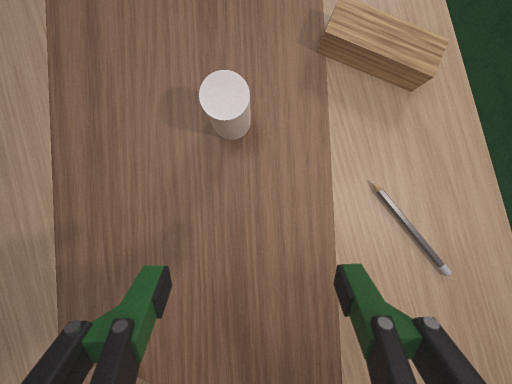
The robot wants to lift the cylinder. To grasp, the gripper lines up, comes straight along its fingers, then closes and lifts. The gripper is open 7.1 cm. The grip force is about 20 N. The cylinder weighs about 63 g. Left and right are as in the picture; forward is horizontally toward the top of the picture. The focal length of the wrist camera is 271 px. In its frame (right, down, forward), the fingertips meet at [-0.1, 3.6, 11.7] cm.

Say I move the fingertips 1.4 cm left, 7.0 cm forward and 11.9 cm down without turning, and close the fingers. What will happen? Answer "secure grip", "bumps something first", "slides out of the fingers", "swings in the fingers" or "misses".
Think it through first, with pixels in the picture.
Open fingertips: [195, 154] and [277, 154]
Their height above the table: 2.5 cm
Way in: clear.
Between the pads: nothing. They close 1.5 cm to the side of it.
Answer: misses
